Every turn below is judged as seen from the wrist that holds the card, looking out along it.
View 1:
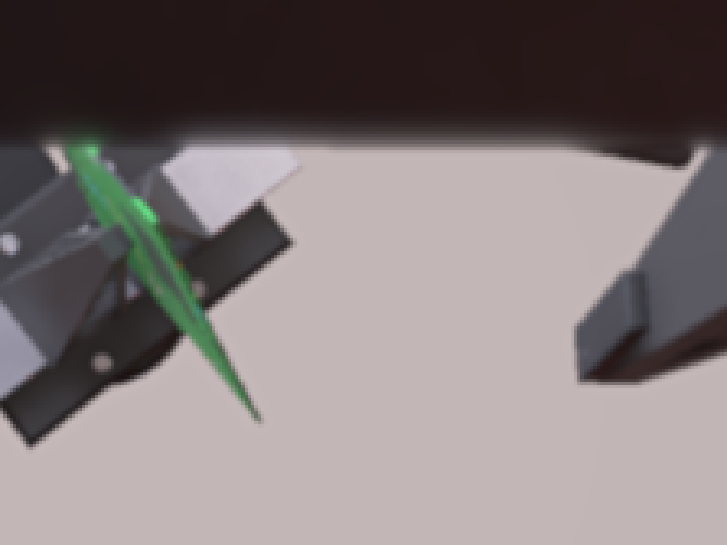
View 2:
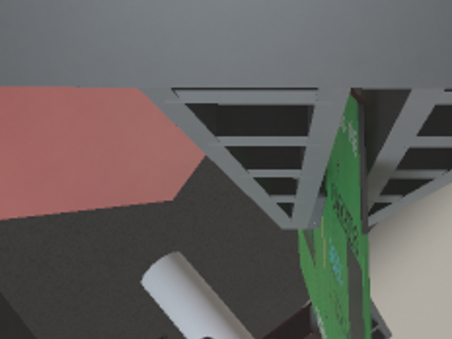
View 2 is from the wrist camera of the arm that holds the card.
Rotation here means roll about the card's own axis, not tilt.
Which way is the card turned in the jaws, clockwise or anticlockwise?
anticlockwise

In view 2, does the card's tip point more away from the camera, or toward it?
away
